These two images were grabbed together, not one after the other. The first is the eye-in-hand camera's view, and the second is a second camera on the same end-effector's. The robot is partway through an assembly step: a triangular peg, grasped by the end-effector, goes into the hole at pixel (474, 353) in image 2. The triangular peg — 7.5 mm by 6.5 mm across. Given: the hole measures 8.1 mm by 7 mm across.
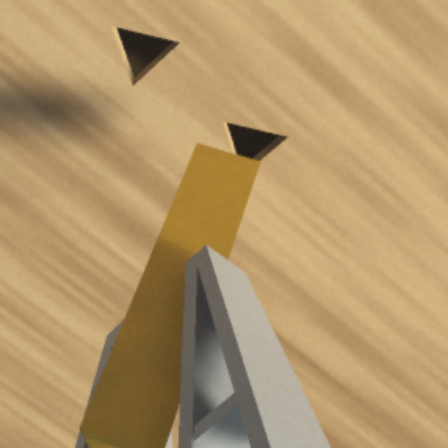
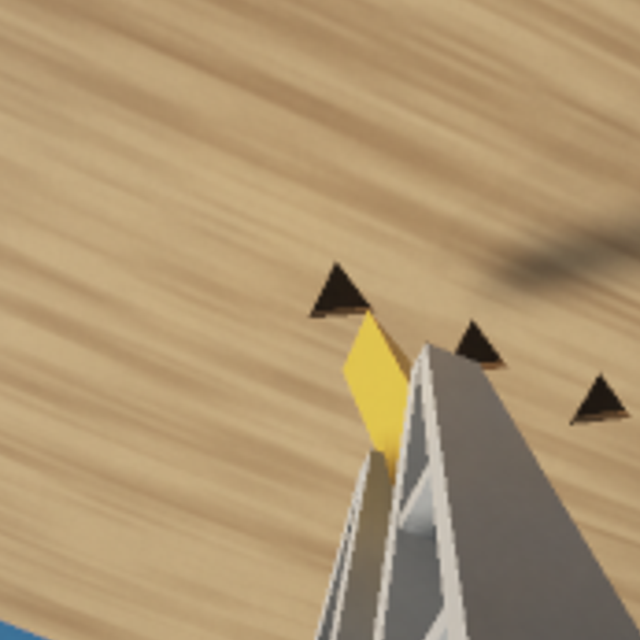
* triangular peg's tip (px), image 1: (225, 165)
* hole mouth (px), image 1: (141, 51)
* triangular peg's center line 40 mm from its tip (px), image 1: (137, 401)
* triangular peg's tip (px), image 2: (372, 345)
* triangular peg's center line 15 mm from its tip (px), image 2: (400, 399)
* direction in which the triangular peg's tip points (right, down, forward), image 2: [-0.25, -0.26, 0.93]
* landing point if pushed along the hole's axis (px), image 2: (370, 311)
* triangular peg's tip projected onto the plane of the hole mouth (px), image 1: (227, 124)

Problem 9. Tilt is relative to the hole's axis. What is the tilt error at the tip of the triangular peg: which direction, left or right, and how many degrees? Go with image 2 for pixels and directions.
Left, 9°

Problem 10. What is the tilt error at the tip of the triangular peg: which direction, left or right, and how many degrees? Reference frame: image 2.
Left, 9°

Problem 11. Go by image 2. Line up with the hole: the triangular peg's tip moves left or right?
right

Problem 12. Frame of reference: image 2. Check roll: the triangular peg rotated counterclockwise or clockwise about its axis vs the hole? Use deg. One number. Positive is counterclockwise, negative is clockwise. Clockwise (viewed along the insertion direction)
2

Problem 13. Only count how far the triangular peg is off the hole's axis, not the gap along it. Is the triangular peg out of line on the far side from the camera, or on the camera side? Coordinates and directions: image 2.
On the camera side, 7.6 mm.

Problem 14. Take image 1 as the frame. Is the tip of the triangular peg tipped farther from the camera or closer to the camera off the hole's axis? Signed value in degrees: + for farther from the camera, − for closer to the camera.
-1
